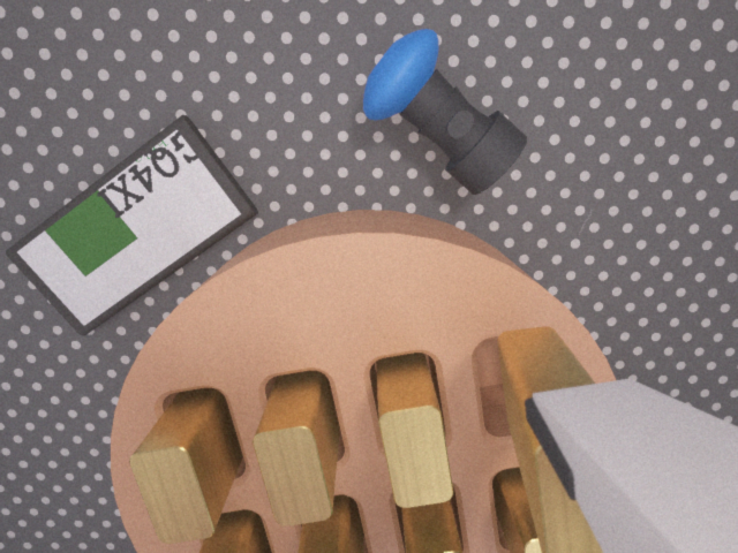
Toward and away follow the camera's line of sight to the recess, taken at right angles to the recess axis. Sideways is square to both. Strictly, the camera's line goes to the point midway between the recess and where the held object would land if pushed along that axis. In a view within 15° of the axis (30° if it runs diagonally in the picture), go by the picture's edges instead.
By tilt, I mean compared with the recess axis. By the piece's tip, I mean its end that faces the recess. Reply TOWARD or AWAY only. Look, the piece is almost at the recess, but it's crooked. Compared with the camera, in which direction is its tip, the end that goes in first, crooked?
AWAY
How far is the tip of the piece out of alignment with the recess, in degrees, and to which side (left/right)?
5 degrees, right
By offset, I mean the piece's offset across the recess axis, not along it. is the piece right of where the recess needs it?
yes
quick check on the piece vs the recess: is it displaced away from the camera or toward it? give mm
toward the camera, 9.5 mm
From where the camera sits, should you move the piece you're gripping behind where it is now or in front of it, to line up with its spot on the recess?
Behind
